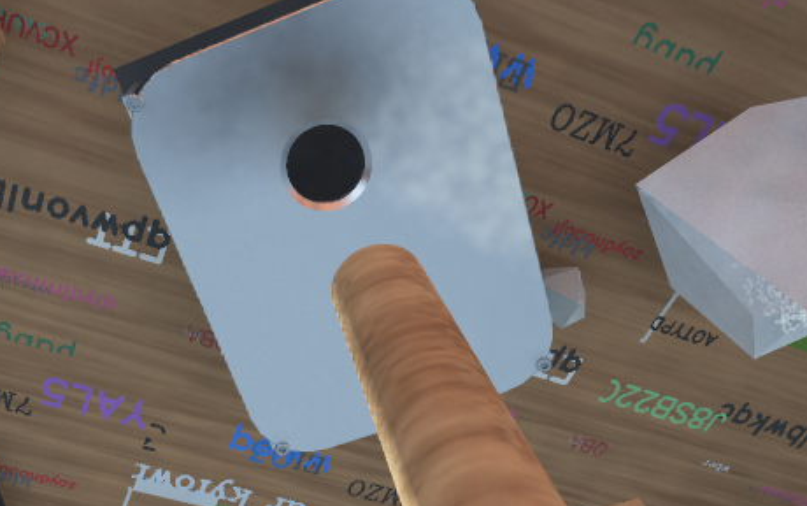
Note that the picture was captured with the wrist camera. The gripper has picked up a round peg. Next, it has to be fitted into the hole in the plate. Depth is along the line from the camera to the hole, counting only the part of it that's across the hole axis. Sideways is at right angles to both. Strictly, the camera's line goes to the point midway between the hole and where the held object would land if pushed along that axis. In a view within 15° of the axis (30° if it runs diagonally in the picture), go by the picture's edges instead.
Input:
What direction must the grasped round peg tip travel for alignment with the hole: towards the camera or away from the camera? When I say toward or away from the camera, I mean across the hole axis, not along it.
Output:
towards
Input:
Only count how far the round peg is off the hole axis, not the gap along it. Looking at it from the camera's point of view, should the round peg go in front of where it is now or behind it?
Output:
front
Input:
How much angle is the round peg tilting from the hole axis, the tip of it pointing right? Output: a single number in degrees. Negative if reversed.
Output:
-1.4
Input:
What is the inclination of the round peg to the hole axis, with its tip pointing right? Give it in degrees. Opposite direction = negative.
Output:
-1.4
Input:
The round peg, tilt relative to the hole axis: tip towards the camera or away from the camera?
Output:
towards
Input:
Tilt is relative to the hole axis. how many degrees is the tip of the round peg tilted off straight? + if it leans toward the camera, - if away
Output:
+5.6°
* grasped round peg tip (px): (378, 287)
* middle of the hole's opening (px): (326, 166)
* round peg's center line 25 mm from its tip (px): (409, 354)
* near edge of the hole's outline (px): (311, 129)
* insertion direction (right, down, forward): [0.00, -0.43, 0.90]
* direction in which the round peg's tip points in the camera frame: [-0.06, -0.50, 0.86]
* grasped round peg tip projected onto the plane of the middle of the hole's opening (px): (341, 197)
